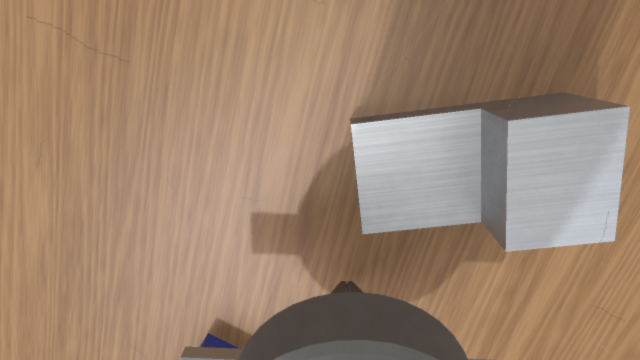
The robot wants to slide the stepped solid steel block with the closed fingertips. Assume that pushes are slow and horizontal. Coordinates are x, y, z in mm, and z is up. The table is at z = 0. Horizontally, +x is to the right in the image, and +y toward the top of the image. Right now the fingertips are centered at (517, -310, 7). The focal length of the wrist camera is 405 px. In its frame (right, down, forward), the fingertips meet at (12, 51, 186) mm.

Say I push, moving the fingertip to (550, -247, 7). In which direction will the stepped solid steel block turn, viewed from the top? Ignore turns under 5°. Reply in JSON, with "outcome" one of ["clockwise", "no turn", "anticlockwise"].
{"outcome": "clockwise"}

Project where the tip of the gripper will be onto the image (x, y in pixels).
(431, 158)

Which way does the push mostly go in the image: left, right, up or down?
up

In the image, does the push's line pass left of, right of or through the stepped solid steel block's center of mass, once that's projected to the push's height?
Left of it

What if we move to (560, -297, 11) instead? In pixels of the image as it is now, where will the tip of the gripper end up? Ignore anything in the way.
(445, 270)
